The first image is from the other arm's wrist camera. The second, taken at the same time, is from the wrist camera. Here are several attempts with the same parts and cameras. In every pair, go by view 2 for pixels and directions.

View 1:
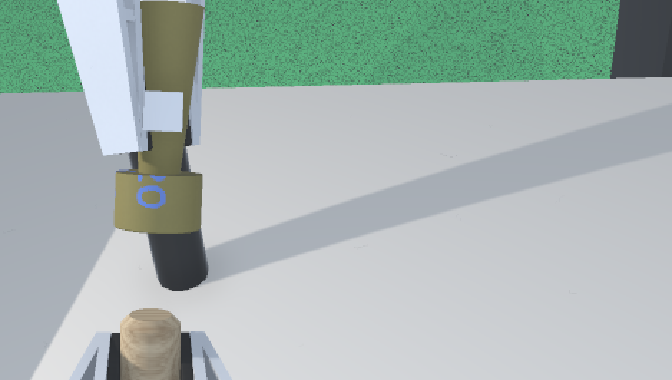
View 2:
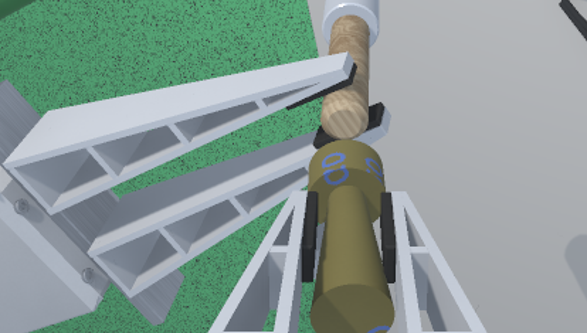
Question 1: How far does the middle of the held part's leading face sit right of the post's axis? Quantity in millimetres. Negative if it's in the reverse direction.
1.2
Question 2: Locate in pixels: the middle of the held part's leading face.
(345, 170)
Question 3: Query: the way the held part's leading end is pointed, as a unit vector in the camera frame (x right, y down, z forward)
[-0.05, -0.42, 0.90]

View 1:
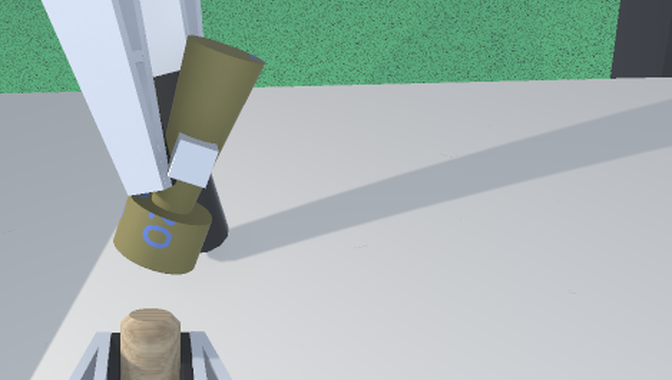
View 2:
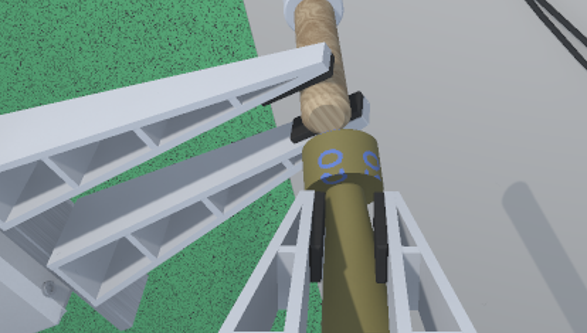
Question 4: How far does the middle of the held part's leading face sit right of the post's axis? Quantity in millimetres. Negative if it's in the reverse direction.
2.4
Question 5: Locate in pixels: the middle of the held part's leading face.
(339, 148)
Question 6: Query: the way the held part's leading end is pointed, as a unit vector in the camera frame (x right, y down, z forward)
[-0.11, -0.76, 0.64]
